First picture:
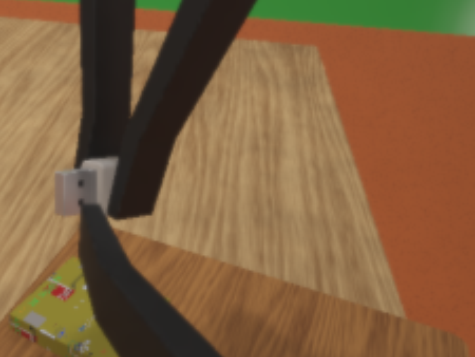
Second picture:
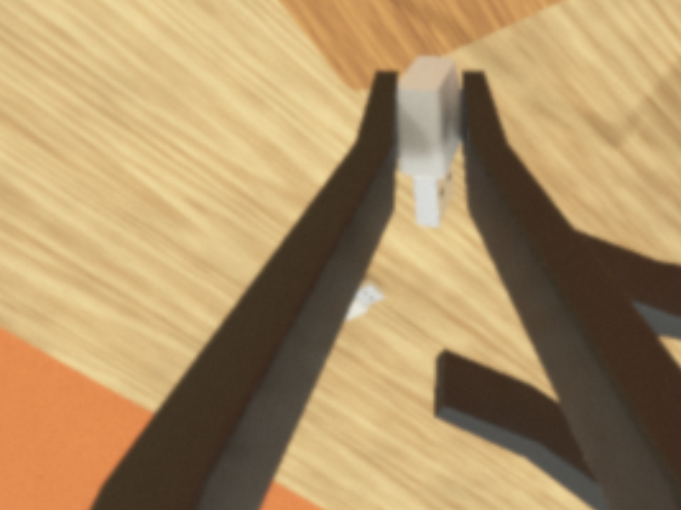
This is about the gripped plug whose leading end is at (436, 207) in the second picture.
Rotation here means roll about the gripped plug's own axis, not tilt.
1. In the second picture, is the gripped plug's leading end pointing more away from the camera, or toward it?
away
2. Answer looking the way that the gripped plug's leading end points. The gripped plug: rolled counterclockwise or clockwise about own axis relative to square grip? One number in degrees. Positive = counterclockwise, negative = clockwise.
-17
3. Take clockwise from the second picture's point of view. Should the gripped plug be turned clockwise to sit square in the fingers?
no
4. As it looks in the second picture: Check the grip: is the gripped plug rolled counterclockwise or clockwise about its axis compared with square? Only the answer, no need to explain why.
clockwise
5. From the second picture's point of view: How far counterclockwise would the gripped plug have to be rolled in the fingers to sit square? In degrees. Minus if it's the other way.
17
